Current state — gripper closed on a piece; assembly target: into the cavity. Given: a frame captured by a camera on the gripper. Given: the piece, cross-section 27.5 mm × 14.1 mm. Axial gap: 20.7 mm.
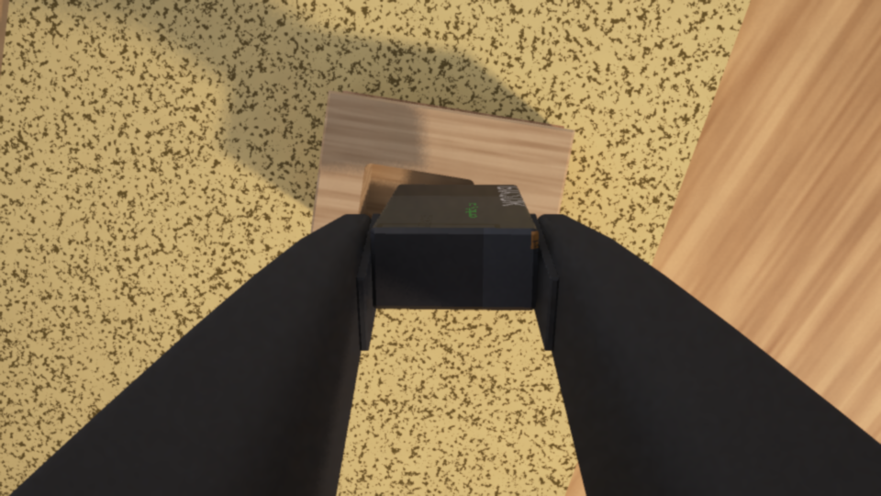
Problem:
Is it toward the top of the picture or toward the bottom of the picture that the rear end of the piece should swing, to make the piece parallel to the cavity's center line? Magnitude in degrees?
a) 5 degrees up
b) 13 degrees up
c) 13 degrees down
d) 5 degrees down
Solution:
a
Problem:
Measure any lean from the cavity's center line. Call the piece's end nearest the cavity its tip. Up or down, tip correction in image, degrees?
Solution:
Down 5°
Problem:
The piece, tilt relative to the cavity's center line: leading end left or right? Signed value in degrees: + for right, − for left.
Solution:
+1
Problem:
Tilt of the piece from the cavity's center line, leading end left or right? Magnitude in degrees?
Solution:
1 degree right
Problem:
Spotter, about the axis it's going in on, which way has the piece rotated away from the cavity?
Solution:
Counterclockwise
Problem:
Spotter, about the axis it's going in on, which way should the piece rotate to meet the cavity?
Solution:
Clockwise
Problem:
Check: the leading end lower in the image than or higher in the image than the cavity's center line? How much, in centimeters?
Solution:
0.10 cm lower
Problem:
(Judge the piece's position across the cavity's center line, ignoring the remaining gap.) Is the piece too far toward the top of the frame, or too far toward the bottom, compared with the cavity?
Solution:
Too far toward the bottom
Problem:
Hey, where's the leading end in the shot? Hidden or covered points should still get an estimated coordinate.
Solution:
(457, 214)
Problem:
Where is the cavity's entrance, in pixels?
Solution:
(415, 201)
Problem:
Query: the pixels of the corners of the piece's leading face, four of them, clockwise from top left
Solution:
(401, 187), (514, 187), (512, 240), (401, 240)
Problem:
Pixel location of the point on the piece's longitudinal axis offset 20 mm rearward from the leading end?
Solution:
(456, 234)
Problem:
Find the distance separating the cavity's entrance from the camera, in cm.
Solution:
17.6 cm
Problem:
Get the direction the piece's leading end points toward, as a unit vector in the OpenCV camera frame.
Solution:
[0.04, -0.25, 0.97]
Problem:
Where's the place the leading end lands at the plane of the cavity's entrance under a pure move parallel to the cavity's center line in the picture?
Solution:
(457, 204)
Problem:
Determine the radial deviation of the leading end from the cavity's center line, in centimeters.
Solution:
1.09
